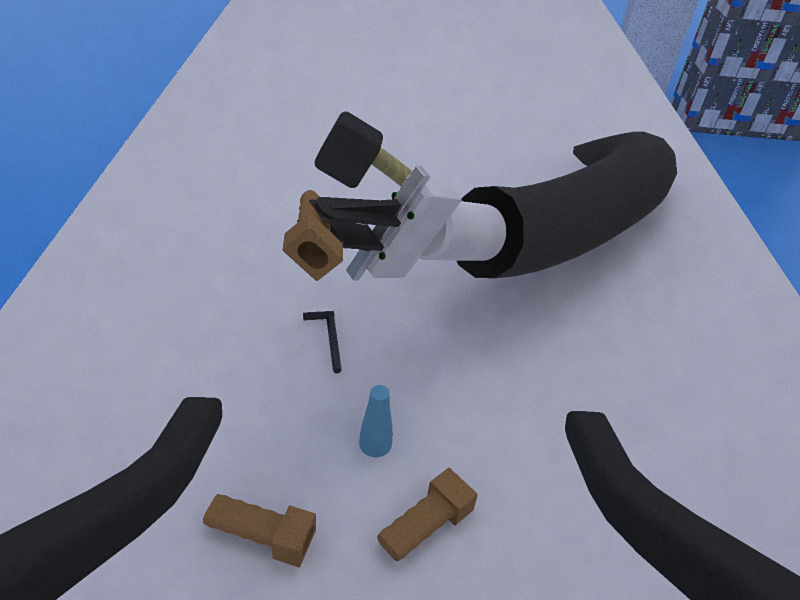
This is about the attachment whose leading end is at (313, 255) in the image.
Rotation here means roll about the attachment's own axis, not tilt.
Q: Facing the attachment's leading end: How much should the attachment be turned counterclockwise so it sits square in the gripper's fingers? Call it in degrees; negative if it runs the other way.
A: 19
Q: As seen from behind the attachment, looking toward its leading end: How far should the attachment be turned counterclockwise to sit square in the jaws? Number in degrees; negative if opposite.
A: -19
